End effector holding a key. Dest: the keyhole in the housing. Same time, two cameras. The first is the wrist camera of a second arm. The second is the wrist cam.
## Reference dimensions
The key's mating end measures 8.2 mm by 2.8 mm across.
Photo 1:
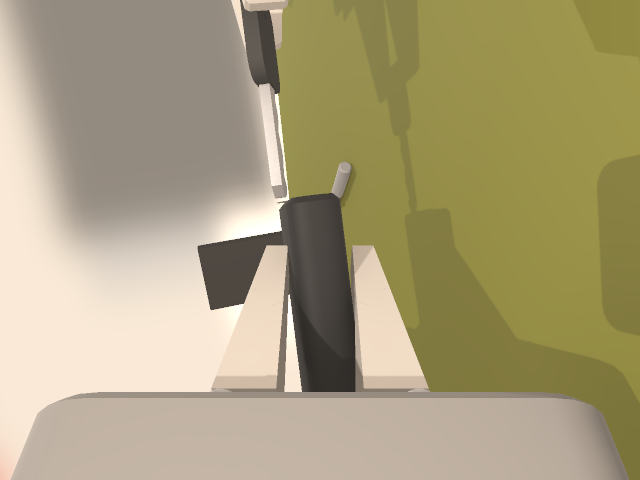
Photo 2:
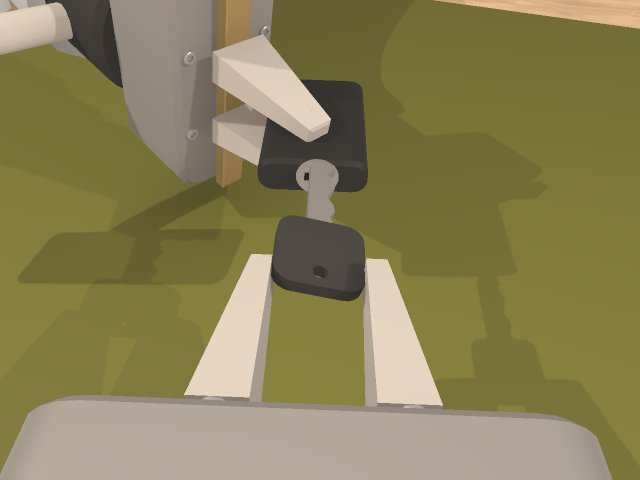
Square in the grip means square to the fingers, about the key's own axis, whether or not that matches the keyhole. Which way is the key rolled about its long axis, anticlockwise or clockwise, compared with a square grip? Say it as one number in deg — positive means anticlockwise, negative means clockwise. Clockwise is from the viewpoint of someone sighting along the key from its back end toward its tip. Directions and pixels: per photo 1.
-13

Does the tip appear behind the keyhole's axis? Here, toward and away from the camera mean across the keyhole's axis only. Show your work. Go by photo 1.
Photo 1: tip at (280, 197), keyhole at (303, 199)
Photo 2: tip at (323, 165), keyhole at (317, 176)
Let g be the gap along the axis, d the offset away from photo 1's camera, and s the offset to the right in photo 1
s ≈ -5.8 mm
In photo 1 it looks 1.3 mm out along the axis: 1.0 g - 0.05 d = 1.3
In photo 2 it looks 1.7 mm across the axis (right is positive): 1.0 d - 0.07 s = 1.7
Solving: g = 1.4 mm, d = 1.3 mm
Final answer: yes

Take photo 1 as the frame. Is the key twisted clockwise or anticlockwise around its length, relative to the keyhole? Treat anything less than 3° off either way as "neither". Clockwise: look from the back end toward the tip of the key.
clockwise

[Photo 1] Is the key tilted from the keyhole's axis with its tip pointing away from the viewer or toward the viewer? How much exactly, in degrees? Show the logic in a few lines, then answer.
Tip at (280, 197)
30 mm back along its center line: (266, 84)
If it were straight, that would be at (266, 84)
The difference has a component of 0.0 px away from the viewer
At about 1.04 px/mm, that's 0.0 / 1.04 = 0.0 mm
Its back end leans asin(0.0 / 30) = 0° that way
Final answer: 0°
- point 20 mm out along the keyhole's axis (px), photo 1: (293, 123)
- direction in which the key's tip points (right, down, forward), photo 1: [0.12, 0.99, 0.03]
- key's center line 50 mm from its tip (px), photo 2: (318, 281)
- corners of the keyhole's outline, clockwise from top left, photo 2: (304, 172), (330, 173), (330, 181), (304, 180)
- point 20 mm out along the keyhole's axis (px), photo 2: (315, 216)
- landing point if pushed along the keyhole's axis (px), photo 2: (323, 162)
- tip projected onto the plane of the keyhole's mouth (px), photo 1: (281, 202)

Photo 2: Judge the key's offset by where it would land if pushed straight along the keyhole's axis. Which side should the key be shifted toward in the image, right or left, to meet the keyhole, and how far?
Left, 1.7 mm

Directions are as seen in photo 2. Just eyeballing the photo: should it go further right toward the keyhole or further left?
It should go further left.

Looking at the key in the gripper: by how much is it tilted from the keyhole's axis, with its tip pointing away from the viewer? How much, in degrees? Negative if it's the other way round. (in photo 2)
0
